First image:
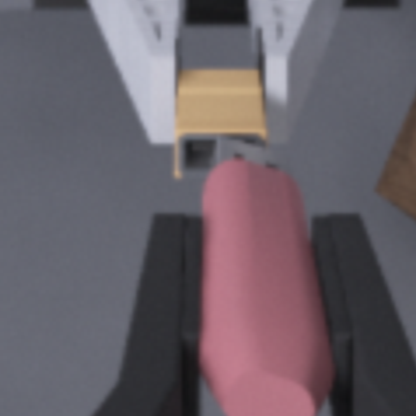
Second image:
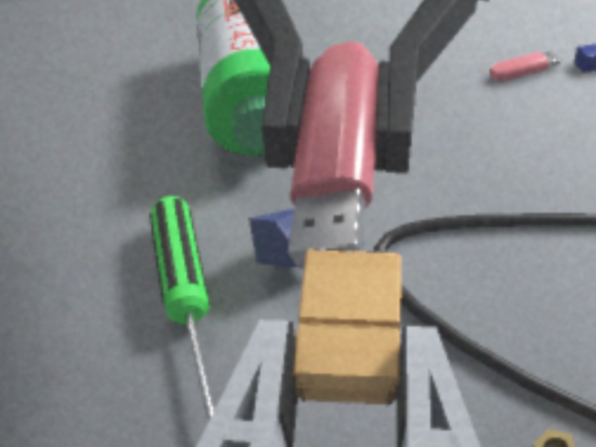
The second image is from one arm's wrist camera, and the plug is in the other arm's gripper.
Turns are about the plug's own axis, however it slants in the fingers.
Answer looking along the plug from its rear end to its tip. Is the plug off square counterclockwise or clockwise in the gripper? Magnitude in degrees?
Clockwise, 17°

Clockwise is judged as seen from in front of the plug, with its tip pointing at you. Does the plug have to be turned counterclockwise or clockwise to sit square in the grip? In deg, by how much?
Clockwise, 17°

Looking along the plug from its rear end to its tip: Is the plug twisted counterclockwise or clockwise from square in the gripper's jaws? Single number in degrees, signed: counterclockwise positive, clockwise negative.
-17
